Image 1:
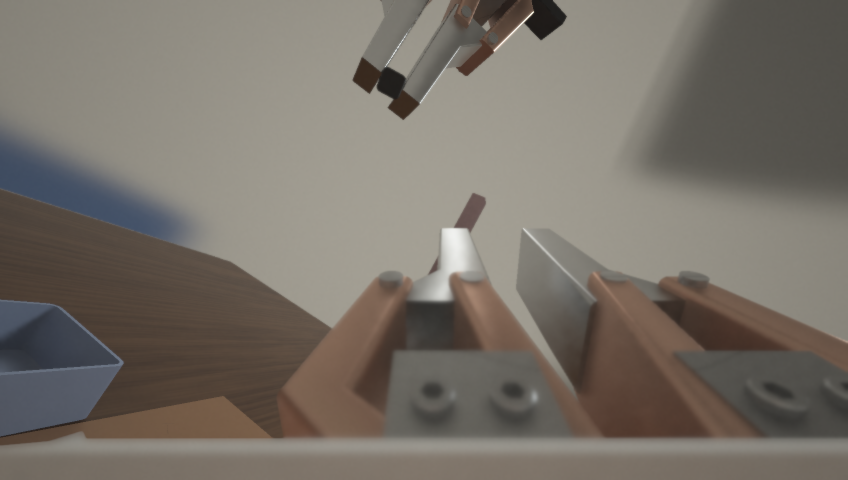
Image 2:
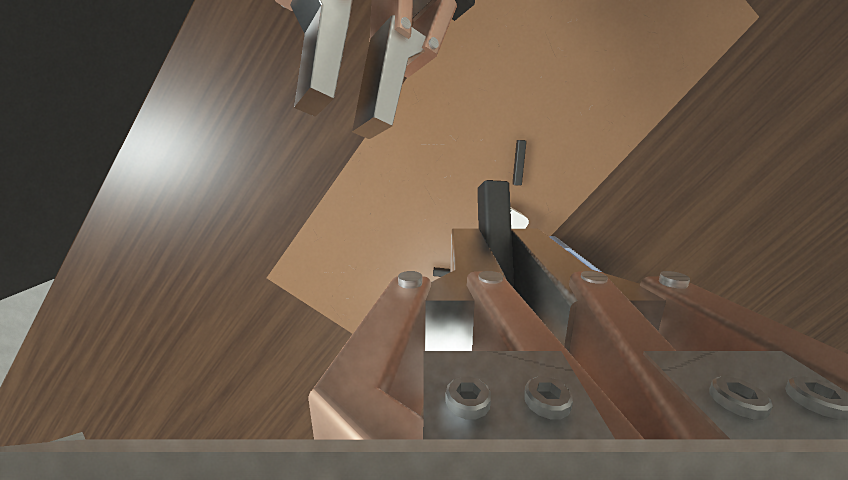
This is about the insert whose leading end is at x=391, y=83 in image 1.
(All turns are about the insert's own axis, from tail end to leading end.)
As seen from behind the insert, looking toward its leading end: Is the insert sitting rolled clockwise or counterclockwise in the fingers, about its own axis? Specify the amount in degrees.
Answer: 10 degrees clockwise
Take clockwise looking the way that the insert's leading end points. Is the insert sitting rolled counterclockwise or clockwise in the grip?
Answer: clockwise
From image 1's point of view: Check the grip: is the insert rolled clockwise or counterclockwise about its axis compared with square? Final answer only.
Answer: counterclockwise
